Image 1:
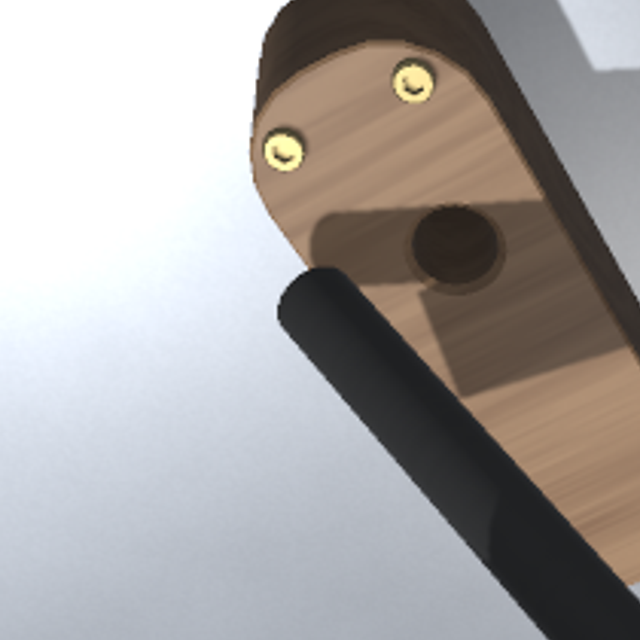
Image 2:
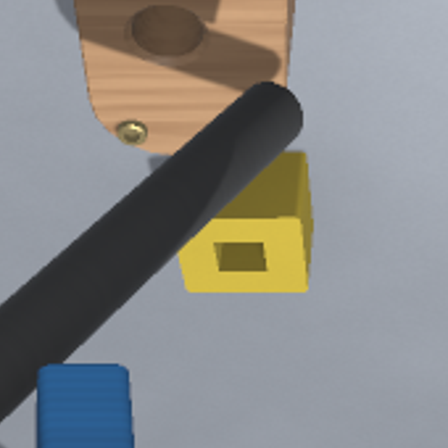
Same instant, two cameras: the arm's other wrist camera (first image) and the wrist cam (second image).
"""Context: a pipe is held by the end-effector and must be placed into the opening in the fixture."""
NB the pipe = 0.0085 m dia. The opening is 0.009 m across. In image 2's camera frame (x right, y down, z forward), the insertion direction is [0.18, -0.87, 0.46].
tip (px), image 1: (315, 302)
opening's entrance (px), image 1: (455, 250)
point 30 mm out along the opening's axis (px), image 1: (468, 414)
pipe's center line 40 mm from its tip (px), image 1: (536, 555)
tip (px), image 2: (271, 114)
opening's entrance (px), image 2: (166, 36)
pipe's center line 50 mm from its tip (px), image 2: (50, 316)
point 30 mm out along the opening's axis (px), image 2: (135, 232)
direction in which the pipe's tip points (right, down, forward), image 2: [0.57, -0.54, 0.62]
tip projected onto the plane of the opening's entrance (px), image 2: (276, 68)
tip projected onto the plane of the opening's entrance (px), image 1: (316, 265)

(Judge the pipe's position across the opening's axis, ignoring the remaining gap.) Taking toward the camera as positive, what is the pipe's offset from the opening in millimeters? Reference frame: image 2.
-4 mm

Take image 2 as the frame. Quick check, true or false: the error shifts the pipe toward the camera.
False

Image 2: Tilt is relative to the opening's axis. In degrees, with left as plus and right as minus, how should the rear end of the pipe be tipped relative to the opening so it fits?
-24°

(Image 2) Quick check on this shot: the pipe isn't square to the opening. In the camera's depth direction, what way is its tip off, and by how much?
Away from the camera, 20°

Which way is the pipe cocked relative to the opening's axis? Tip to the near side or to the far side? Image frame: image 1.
near side

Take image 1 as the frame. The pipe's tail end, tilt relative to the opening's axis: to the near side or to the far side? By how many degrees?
far side, 8°
